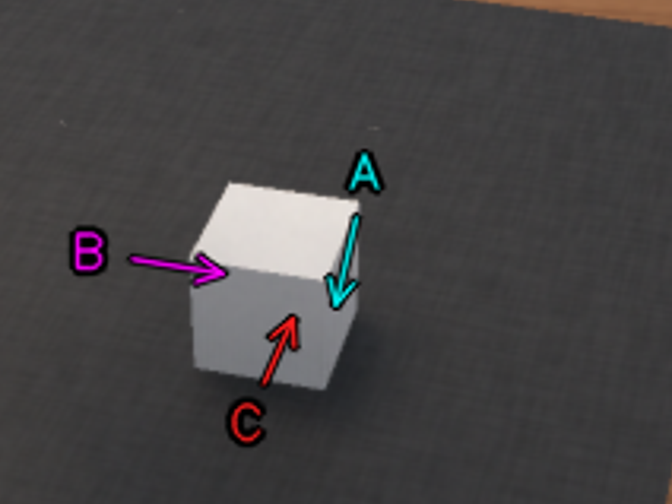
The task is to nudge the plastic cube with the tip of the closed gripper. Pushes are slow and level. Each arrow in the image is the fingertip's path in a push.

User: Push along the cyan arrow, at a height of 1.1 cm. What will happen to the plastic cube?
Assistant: It slides, and turns clockwise by about 35° (seen from above).

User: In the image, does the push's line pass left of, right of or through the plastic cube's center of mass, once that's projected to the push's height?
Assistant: Right of it

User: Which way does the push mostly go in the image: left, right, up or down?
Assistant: down

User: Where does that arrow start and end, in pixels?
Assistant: From (356, 217) to (336, 304)
